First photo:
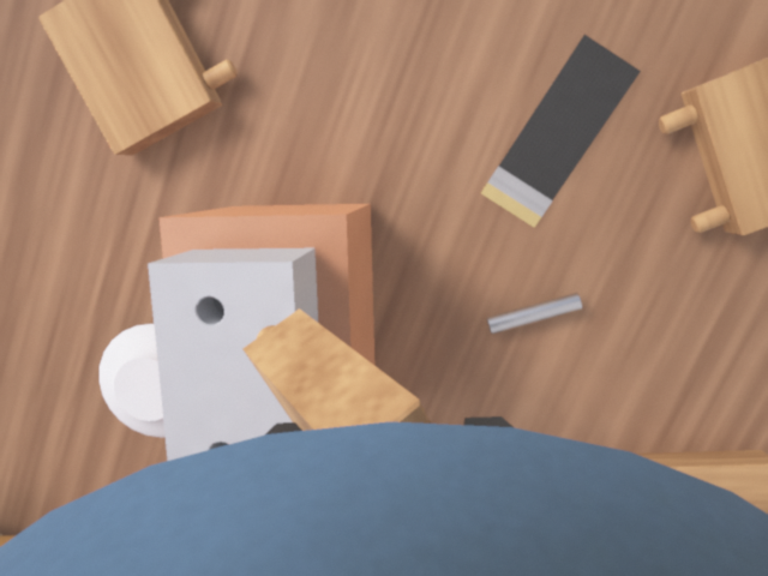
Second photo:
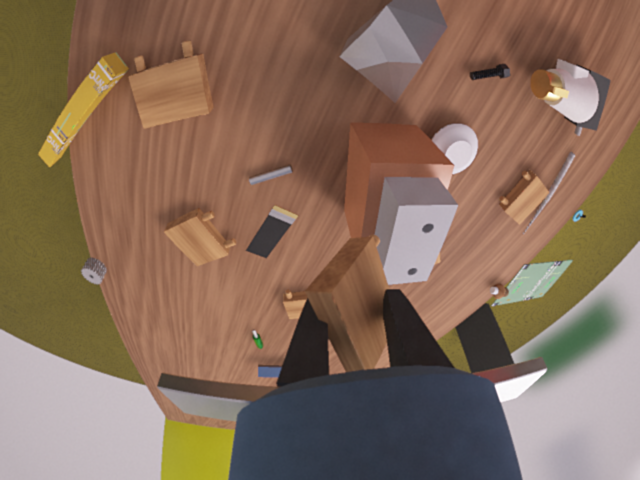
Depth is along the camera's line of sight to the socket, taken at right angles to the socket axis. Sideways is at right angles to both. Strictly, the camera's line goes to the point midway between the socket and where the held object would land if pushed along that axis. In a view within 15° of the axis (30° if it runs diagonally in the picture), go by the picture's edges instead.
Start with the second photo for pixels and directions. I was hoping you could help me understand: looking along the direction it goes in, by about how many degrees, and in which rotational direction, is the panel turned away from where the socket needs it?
27° counterclockwise
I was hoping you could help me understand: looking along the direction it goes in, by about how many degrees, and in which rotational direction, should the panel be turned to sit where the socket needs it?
27° clockwise
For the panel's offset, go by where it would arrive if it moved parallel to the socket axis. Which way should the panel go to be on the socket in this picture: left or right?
right
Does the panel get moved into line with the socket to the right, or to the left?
right
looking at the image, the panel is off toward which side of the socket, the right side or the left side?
the left side
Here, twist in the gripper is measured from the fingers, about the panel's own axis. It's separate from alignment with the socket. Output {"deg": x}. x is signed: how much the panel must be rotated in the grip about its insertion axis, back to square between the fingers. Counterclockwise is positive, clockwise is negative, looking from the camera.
{"deg": -24}
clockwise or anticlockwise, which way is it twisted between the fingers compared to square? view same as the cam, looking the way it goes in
anticlockwise
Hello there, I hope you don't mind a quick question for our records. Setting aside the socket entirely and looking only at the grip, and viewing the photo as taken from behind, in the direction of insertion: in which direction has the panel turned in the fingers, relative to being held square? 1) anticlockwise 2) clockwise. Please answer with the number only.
1
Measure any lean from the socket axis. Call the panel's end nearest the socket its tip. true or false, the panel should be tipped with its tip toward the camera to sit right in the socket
true
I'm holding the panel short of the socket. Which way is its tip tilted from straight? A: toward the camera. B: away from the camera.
B
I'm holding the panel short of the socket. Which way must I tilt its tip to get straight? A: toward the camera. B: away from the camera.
A
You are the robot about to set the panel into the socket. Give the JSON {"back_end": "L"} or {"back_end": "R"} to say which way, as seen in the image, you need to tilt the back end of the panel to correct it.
{"back_end": "R"}
